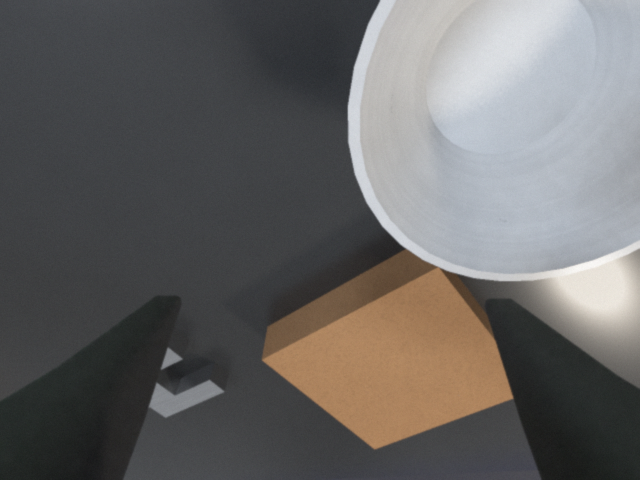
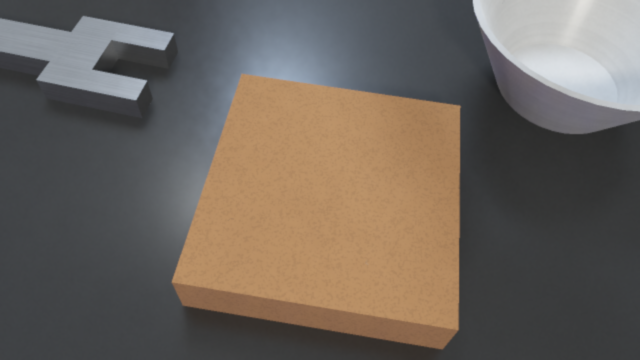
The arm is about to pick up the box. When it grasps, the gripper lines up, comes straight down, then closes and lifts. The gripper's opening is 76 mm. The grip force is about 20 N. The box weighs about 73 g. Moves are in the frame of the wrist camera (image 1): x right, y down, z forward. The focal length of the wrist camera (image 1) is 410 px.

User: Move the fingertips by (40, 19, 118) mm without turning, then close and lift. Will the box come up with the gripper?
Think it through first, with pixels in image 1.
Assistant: Open fingertips: (329, 303) and (471, 304)
Their height above the table: 7 mm
Way in: a finger hits the box at (328, 324).
Answer: No.

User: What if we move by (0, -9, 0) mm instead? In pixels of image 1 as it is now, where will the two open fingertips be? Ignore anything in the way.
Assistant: (181, 263) and (485, 265)
